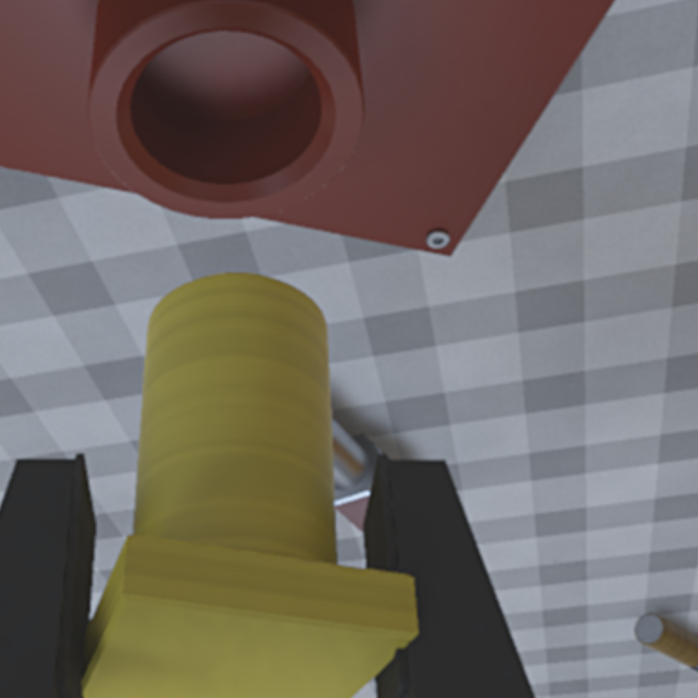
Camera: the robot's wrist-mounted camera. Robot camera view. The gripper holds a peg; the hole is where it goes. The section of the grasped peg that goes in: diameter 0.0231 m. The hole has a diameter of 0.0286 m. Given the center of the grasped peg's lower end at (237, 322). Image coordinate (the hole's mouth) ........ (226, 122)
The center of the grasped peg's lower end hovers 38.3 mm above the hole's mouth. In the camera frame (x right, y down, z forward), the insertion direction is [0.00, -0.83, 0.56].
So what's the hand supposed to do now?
It's lined up and straight, so push it straight in.

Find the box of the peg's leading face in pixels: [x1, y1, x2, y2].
[163, 272, 311, 366]

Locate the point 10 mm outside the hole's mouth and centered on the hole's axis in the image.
(226, 169)

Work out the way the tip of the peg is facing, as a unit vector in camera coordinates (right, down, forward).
[0.02, -0.83, 0.56]

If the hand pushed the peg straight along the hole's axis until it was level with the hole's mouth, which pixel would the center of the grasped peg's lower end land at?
(235, 122)
